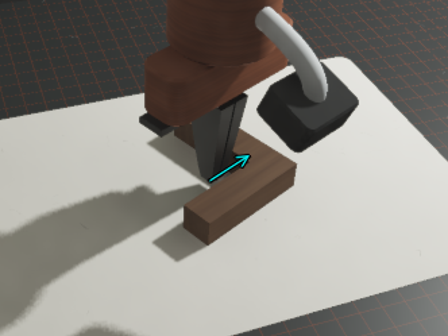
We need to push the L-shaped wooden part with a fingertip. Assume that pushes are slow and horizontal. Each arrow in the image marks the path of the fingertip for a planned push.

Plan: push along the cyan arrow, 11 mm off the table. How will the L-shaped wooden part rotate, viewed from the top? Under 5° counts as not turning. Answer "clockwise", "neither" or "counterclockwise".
neither
